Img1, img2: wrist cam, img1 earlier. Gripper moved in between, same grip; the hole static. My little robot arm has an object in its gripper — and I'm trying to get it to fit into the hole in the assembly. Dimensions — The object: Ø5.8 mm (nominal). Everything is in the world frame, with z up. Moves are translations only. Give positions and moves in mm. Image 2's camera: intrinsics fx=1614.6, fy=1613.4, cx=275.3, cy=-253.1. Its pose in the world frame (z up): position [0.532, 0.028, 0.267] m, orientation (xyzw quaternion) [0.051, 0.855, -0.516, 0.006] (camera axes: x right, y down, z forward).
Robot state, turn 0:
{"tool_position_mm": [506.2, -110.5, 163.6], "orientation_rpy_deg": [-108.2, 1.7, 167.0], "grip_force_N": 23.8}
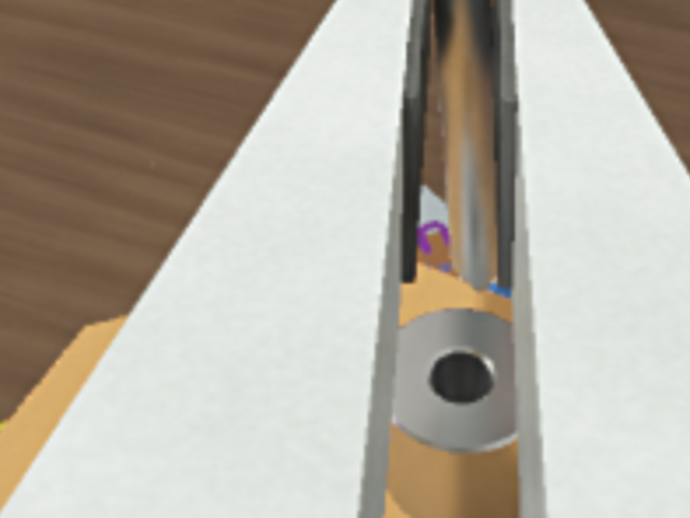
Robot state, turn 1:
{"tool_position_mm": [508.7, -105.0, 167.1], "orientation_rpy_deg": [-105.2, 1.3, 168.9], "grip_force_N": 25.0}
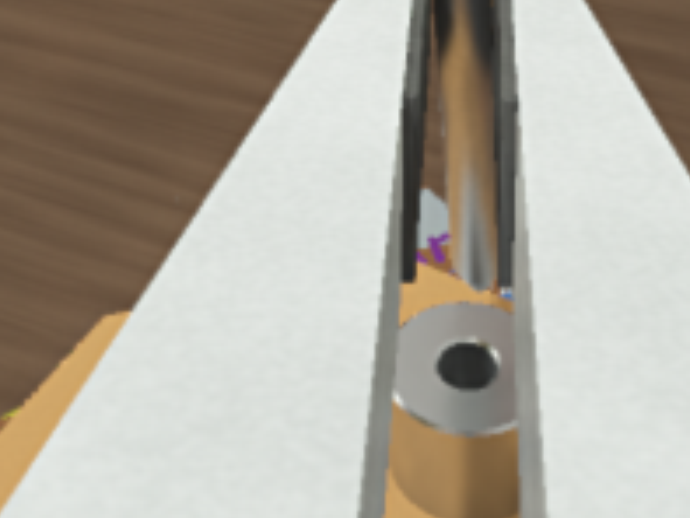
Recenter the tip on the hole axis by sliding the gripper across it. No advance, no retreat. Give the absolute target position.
[511.2, -99.0, 167.1]
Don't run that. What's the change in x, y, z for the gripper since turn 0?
[2.5, 5.5, 3.5]
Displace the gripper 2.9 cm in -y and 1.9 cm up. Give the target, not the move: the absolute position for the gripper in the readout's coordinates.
[508.7, -134.0, 186.1]
